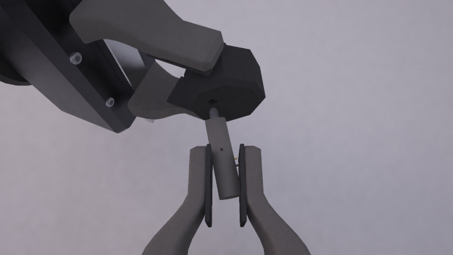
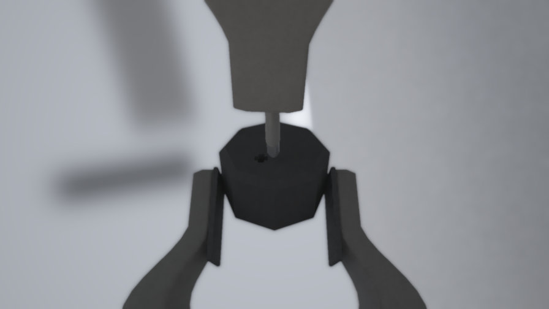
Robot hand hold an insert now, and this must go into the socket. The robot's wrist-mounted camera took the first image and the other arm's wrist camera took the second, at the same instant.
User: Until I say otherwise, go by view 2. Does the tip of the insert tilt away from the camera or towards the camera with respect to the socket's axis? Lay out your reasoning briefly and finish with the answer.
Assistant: If it were straight, the insert would be seen about 52° from end-on
It's seen about 58° from end-on
Its back end leans 58 - 52 = 6° away from the camera, so its tip points towards the camera
Final answer: towards

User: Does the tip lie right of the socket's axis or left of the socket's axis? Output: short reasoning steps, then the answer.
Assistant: Tip at (273, 155), socket at (261, 158)
Gap along the axis ≈ 1.1 mm
Pushed straight in, it lands at (273, 158)
Its miss has a component of 12.4 px right
Scale that way ≈ 3.38 px/mm
Offset = 12.4 / 3.38 = 3.7 mm
Final answer: right

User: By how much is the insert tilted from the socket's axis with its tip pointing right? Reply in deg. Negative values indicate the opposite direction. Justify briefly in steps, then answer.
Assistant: Tip at (273, 155)
10 mm back along its center line: (272, 125)
If it were straight, that would be at (273, 127)
The difference has a component of 0.6 px left
At about 3.61 px/mm, that's 0.6 / 3.61 = 0.2 mm
Its back end leans asin(0.2 / 10) = 1° that way, so its tip points right
Final answer: 1
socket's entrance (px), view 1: (212, 101)
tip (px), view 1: (212, 108)
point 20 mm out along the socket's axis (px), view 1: (216, 146)
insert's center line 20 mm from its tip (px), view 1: (221, 151)
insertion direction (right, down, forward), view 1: [-0.10, -0.89, 0.44]
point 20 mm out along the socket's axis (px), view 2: (259, 98)
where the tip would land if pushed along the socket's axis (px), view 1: (212, 106)
